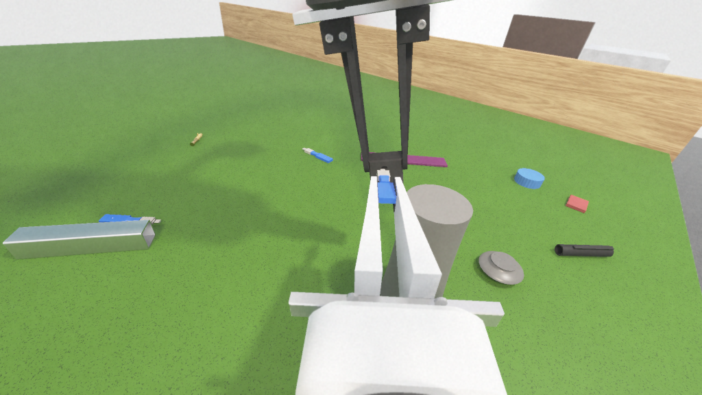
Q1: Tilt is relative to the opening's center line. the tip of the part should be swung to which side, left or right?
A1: right

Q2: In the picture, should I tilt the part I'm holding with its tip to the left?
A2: No

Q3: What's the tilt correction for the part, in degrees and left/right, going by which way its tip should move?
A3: 3° right

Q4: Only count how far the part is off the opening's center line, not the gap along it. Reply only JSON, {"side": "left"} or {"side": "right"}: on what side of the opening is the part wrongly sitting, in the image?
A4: {"side": "left"}

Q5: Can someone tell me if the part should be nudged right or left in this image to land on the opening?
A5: It should be nudged right.

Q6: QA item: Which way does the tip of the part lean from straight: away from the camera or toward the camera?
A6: The tip leans 7° away from the camera.

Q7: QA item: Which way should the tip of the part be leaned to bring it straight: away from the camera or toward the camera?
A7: The tip should be leaned 7° toward the camera.

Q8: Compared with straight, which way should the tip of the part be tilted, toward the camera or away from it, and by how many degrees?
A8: Toward the camera, 7°
